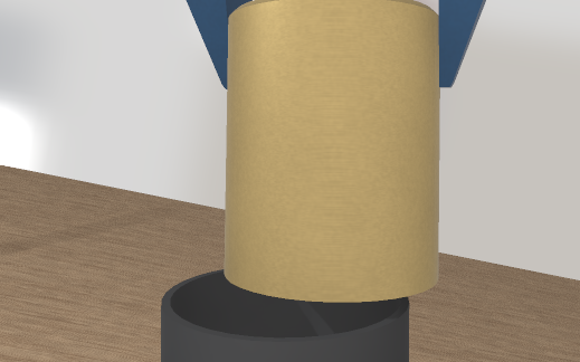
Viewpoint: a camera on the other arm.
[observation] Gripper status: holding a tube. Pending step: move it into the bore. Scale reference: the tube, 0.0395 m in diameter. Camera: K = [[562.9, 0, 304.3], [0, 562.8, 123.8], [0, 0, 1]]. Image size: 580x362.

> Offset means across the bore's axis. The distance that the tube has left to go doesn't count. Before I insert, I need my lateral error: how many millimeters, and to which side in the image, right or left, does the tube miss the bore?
8.0 mm, right
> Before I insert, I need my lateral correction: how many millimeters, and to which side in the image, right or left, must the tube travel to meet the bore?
8.0 mm, left
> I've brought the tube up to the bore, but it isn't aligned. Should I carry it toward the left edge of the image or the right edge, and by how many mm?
The left edge, 8.0 mm
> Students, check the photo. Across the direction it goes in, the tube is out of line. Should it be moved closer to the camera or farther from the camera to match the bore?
Closer
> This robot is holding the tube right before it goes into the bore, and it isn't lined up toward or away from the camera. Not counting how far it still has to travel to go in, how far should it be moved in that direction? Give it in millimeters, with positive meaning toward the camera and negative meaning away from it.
+6.7 mm
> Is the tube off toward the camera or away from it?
away
